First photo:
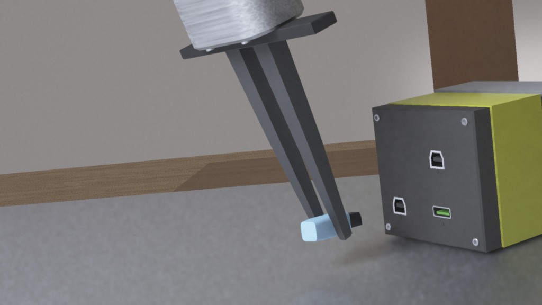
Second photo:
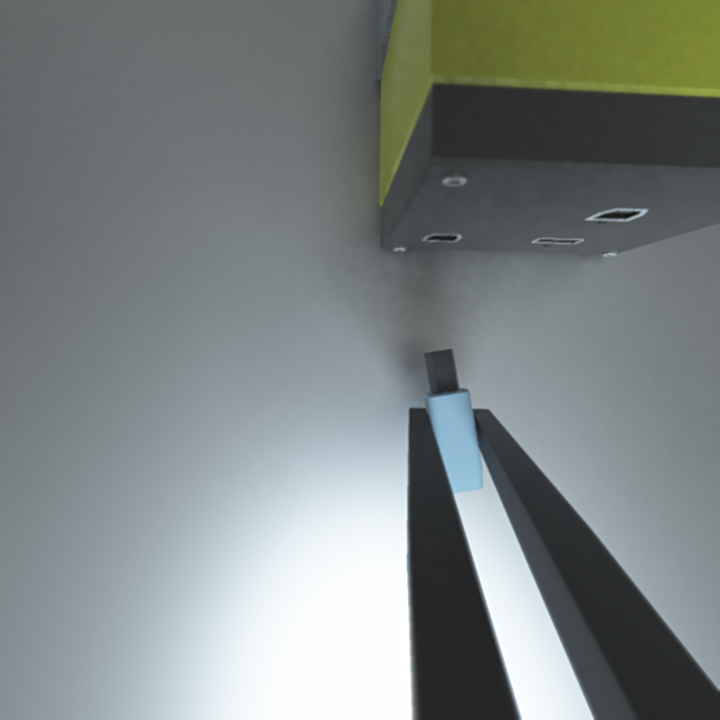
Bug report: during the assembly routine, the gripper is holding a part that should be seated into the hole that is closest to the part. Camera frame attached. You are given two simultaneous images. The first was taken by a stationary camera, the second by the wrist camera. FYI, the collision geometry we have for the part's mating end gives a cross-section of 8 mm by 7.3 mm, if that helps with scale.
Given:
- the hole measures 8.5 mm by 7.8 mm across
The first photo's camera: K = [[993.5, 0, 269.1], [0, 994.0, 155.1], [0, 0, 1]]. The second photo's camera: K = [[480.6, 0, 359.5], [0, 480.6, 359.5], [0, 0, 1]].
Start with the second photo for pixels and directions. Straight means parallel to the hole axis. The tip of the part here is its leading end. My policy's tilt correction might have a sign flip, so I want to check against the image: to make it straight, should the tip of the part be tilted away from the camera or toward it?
The tip should be tilted toward the camera.

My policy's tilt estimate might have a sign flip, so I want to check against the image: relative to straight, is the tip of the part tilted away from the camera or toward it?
The tip is tilted away from the camera.

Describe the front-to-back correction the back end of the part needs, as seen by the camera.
Leaning away from the camera

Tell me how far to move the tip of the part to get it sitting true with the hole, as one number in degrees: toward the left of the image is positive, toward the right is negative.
-11°
